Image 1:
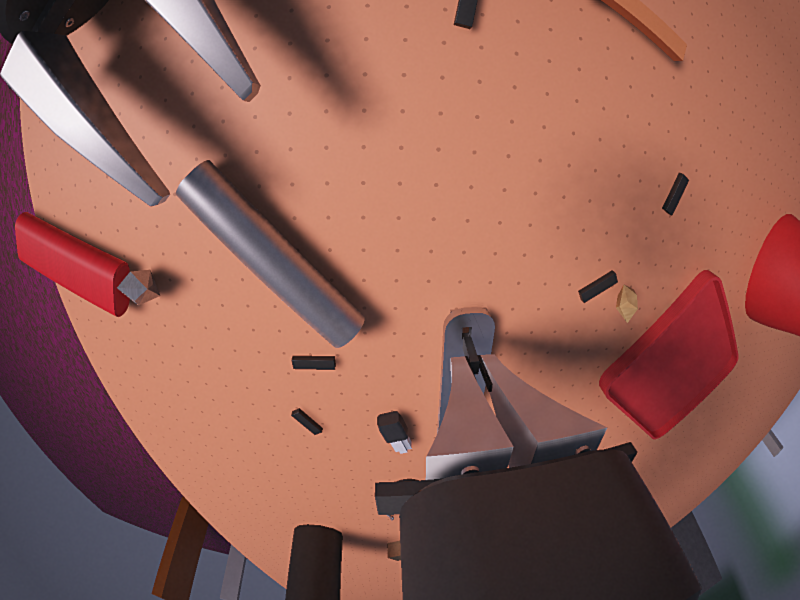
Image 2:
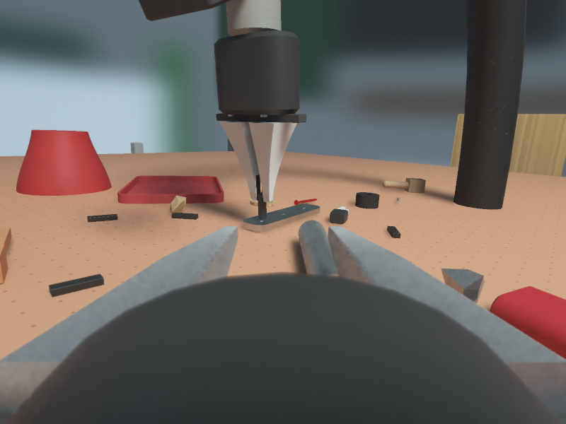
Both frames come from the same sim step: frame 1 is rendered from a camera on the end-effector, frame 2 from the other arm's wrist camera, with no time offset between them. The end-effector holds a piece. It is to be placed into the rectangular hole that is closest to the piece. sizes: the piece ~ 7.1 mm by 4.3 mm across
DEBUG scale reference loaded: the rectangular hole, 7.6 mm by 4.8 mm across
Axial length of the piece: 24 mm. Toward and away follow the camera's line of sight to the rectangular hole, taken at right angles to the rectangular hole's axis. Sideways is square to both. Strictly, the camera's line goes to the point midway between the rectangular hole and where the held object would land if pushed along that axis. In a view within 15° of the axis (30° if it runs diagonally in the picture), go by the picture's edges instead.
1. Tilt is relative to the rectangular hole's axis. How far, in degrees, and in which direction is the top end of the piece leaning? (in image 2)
3° to the left
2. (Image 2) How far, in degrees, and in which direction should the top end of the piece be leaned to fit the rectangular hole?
3° to the right
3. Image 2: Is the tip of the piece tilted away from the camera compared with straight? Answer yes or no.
yes
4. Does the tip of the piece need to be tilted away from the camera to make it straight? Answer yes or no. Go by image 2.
no
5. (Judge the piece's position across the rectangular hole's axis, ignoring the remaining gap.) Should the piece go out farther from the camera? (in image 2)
No
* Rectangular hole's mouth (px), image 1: (466, 333)
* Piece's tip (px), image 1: (466, 342)
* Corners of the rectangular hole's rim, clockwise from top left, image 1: (462, 327), (472, 326), (470, 338), (461, 339)
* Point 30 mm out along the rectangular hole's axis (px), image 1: (480, 372)
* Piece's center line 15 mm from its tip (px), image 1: (471, 357)
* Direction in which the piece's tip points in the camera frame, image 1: [0.04, -0.35, 0.94]
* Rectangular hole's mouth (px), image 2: (259, 221)
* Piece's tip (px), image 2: (262, 218)
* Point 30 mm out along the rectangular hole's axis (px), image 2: (260, 188)
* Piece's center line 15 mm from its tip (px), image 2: (262, 203)
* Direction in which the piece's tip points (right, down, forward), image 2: [0.00, 0.92, 0.40]
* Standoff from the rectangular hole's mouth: 2 mm
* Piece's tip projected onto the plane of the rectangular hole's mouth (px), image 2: (262, 220)
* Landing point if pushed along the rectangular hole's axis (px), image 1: (466, 340)
